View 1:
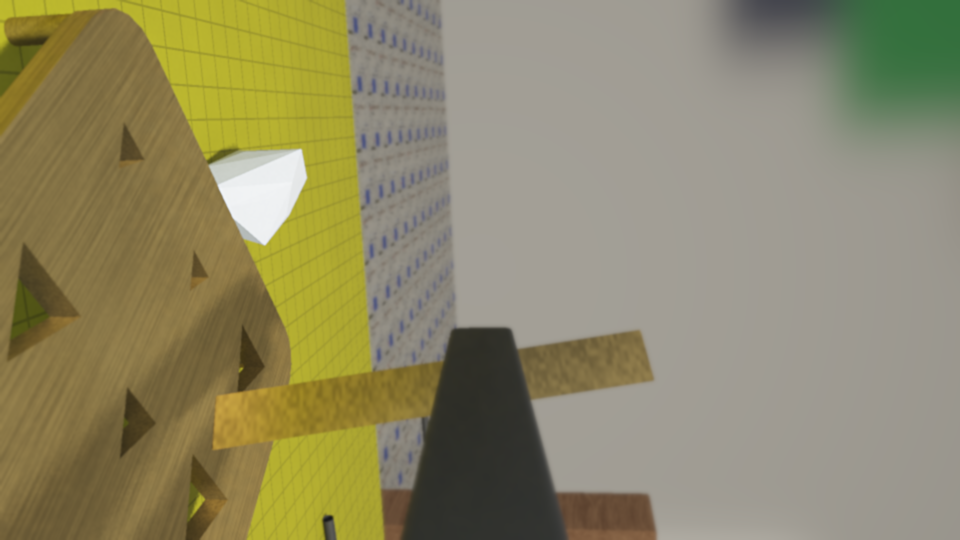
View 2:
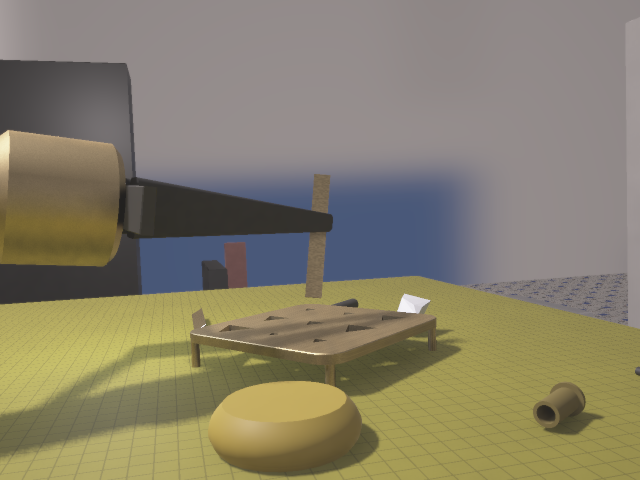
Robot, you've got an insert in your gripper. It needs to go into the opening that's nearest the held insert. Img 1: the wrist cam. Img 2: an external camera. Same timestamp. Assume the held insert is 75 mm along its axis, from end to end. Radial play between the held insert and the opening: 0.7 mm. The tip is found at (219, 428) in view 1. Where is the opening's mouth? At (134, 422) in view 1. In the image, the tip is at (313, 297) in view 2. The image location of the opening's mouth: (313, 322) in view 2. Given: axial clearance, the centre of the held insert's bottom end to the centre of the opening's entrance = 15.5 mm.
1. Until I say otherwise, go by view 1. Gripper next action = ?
Tilt the insert's back end 9° down in the image and 5° toward the camera, pivoting on its tip. Twist it 21° counterclockwise, as seen from its back end. Shift the insert 1 mm up in the image and 1 mm toward the camera. Then push it straight in.
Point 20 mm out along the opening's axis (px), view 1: (243, 423)
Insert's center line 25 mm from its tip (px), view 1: (361, 406)
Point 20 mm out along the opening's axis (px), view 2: (312, 290)
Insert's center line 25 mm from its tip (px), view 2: (316, 256)
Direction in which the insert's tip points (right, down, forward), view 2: [-0.07, 0.99, -0.09]
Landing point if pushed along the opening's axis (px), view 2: (314, 323)
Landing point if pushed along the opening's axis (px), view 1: (136, 428)
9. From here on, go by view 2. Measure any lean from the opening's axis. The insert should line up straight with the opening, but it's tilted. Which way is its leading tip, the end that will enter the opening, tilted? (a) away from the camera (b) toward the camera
b
